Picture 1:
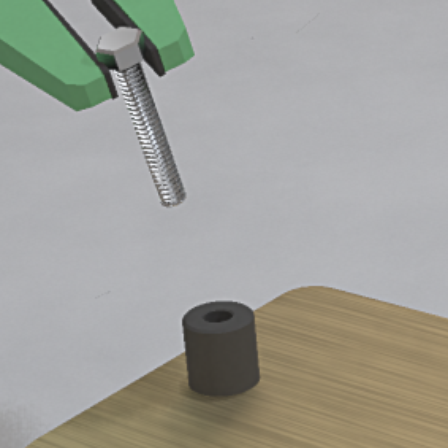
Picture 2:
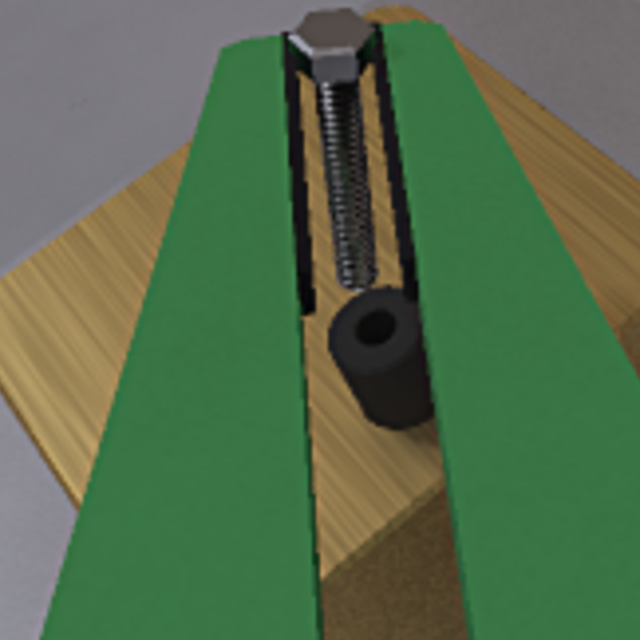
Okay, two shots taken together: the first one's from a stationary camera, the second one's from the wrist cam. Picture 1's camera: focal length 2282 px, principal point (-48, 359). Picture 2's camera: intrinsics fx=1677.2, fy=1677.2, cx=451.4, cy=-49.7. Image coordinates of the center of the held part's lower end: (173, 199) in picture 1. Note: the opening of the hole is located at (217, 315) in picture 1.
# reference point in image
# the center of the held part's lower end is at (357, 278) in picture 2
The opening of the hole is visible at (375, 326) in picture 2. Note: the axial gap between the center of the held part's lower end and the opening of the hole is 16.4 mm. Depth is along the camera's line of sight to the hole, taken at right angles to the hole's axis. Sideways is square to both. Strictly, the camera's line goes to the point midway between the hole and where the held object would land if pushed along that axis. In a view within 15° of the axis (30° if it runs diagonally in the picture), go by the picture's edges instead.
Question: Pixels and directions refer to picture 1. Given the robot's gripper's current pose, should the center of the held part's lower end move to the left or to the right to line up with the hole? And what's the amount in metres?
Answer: right, 0.0046 m
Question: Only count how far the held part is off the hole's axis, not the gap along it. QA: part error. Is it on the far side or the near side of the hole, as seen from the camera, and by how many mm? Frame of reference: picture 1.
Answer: Far side, 6.0 mm
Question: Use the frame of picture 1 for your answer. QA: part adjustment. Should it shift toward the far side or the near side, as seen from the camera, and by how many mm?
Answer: Near side, 6.0 mm
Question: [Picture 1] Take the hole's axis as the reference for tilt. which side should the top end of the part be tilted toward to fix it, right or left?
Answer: right
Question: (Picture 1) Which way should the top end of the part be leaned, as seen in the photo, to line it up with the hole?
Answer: Right
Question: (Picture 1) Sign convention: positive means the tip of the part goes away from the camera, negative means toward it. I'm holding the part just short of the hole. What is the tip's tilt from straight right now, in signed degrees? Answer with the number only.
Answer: 11
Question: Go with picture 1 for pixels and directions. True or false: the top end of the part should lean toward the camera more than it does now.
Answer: False
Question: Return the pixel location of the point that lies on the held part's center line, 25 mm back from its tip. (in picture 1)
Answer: (123, 56)
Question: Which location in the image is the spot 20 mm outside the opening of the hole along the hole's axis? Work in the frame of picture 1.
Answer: (205, 188)
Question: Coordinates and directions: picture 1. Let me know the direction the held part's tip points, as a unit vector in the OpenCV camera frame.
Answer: [0.33, 0.76, 0.56]
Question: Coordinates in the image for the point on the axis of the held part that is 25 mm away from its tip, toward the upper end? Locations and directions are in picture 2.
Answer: (334, 57)
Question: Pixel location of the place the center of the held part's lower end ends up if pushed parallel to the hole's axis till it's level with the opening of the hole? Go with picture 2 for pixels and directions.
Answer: (408, 378)
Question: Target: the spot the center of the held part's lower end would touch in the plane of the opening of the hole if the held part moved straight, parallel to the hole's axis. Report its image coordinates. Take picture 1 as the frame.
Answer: (184, 301)
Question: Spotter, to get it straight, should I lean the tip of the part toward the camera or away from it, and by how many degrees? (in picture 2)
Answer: Away from the camera, 3°
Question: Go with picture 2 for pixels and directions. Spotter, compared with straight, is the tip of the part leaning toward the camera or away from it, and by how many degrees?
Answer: Toward the camera, 3°
